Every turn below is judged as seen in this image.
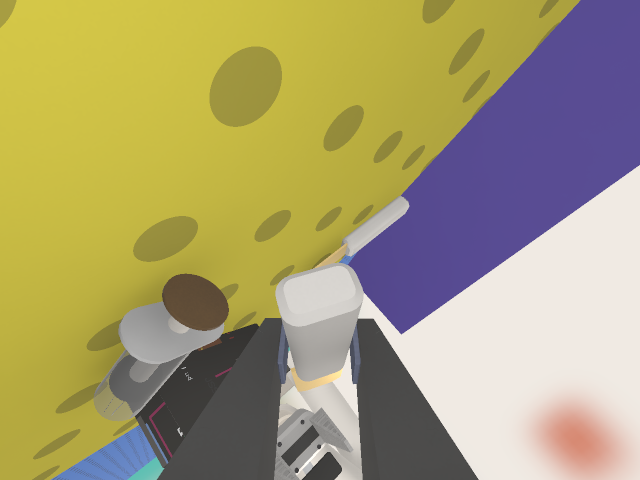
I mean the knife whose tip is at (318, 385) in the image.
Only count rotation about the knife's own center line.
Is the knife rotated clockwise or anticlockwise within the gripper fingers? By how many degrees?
18° anticlockwise
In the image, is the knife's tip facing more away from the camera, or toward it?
away
